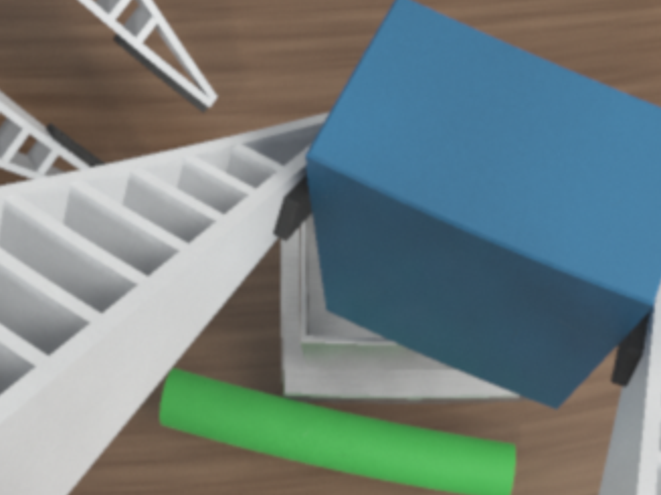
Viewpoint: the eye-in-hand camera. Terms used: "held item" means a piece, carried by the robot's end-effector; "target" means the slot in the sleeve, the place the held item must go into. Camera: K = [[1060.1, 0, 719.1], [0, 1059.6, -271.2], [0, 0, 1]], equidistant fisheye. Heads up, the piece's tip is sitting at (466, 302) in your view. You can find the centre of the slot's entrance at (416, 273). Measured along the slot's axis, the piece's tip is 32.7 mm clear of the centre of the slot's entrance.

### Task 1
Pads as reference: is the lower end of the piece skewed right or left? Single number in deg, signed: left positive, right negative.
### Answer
0

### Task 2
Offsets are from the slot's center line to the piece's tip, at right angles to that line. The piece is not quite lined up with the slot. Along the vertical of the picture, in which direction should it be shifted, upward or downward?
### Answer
Upward

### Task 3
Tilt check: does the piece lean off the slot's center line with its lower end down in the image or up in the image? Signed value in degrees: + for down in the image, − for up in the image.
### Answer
3

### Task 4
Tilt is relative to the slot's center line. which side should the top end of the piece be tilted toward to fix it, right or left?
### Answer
right

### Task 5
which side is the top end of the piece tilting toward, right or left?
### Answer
left

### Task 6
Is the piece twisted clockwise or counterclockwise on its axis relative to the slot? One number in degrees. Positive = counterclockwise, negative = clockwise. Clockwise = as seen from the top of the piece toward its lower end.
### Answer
-26

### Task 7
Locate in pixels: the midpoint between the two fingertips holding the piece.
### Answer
(500, 204)

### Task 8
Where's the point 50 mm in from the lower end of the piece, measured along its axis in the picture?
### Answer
(491, 223)

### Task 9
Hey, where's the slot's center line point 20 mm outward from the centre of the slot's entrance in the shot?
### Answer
(422, 252)

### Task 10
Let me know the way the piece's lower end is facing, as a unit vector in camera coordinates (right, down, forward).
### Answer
[-0.28, 0.71, 0.65]

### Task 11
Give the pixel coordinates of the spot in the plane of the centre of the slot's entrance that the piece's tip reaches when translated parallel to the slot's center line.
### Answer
(452, 331)

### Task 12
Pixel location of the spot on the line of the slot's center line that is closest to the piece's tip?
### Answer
(426, 236)

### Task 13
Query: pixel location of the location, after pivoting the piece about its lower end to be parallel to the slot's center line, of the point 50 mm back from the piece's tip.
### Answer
(498, 238)
